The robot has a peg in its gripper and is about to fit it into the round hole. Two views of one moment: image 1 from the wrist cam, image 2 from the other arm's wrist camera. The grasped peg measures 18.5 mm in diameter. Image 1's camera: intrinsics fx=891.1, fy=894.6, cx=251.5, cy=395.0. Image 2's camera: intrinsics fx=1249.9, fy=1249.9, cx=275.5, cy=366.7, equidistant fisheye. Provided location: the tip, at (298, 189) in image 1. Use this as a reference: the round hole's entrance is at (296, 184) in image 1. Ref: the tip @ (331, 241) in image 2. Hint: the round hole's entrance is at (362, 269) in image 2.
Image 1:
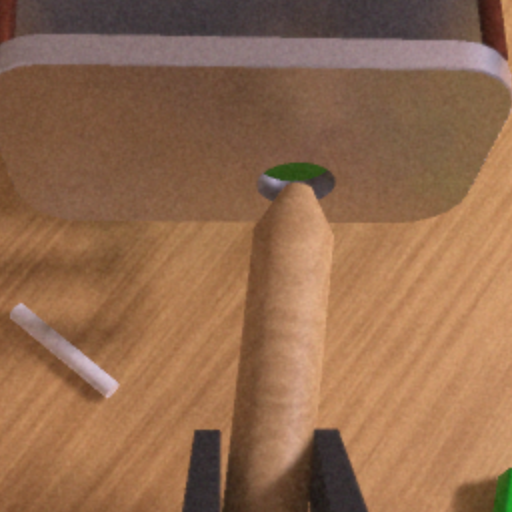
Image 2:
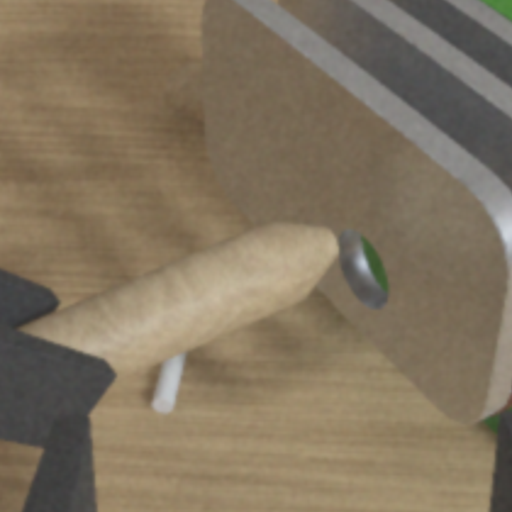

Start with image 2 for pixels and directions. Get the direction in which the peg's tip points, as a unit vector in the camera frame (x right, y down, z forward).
[0.89, -0.40, 0.22]
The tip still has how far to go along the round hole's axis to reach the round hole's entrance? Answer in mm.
8.4 mm
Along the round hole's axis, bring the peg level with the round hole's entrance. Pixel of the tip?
(363, 227)
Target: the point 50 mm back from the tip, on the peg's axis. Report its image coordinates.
(119, 332)
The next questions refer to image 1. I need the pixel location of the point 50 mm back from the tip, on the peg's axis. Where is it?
(276, 400)
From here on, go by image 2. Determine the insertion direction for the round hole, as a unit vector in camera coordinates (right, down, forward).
[0.83, -0.40, 0.38]
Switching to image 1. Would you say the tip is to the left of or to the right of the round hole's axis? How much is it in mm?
right, 0.4 mm
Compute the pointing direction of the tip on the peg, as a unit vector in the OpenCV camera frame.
[0.10, -0.97, 0.20]
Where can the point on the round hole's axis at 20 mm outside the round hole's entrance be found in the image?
(298, 257)
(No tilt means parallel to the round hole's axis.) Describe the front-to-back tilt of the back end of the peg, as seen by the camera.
Leaning away from the camera
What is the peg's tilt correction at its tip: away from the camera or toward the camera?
The tip needs 6° away from the camera.
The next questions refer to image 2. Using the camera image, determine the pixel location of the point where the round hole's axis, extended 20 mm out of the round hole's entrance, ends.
(288, 303)
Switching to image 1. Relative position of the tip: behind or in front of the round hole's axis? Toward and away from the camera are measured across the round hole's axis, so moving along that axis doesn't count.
in front
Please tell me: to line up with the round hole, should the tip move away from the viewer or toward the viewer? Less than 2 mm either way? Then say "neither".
away
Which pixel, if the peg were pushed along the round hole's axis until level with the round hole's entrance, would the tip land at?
(296, 157)
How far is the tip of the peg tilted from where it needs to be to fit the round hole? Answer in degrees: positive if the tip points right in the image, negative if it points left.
+8°
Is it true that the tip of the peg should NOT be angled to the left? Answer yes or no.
no
